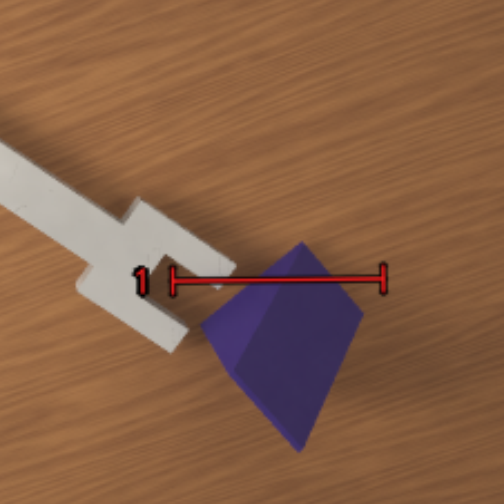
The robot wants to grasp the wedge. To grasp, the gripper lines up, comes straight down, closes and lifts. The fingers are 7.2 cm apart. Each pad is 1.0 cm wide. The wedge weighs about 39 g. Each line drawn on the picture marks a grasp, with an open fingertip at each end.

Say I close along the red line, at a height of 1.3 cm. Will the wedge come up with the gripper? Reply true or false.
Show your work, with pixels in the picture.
Open fingertips: [172, 281] and [383, 278]
Way in: clear.
The fingers overlap it by 1.3 cm from their tips.
They meet a corner or a slope.
That's too steep for friction to hold.
Answer: false
